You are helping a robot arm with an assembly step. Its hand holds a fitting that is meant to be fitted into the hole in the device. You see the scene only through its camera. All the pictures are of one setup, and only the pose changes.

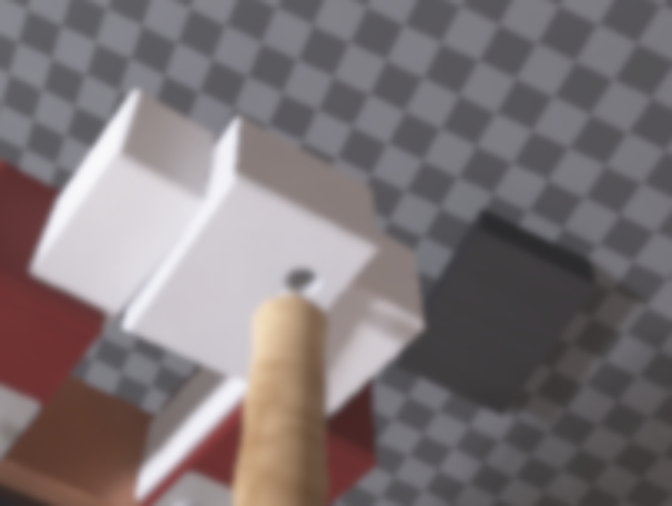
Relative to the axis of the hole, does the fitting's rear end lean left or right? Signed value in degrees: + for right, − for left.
-2

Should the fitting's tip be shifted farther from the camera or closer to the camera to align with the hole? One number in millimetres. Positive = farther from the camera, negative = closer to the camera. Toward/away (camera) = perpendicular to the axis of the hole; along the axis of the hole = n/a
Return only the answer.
-0.9

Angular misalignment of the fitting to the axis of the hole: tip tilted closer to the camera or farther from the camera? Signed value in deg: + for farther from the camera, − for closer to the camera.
0

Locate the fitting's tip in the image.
[292, 302]

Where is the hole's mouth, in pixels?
[302, 281]

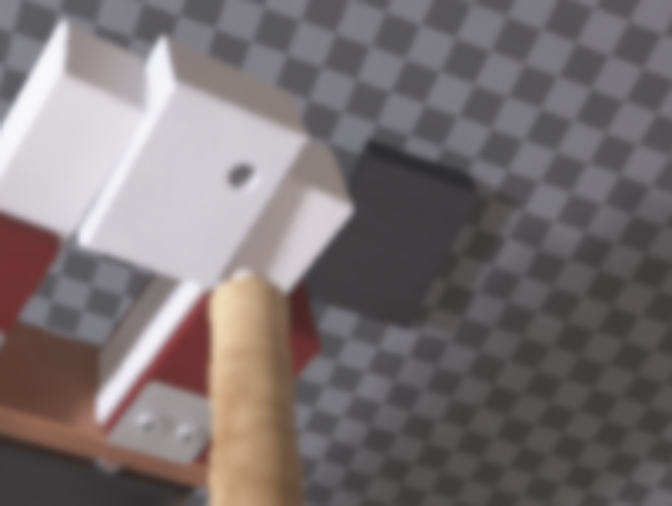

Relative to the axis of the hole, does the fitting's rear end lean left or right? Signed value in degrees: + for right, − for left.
-8

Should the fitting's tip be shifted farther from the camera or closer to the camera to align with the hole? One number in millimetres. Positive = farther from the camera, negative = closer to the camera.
-1.8

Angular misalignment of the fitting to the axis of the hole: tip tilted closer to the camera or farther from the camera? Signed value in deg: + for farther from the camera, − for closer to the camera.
-3

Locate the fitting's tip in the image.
[248, 280]

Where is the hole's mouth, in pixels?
[243, 177]

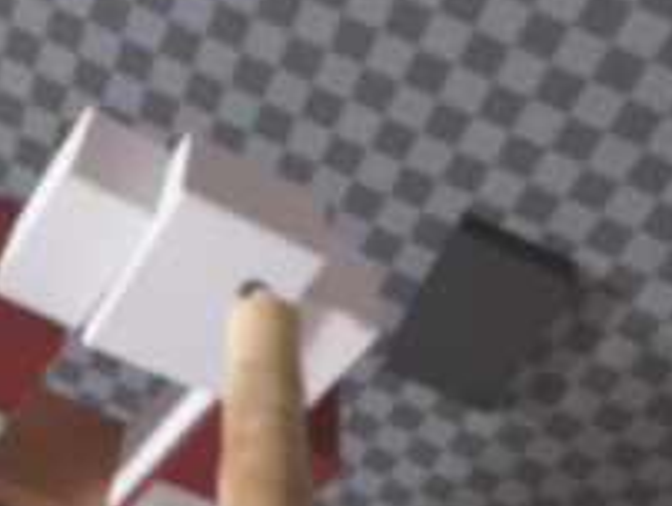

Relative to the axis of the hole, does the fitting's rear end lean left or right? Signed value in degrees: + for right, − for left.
1

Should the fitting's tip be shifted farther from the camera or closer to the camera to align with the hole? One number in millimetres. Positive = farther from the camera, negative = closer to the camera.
1.8

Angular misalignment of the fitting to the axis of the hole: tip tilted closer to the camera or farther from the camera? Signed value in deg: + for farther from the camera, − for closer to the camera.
0

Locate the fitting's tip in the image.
[264, 302]

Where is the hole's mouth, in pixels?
[254, 293]
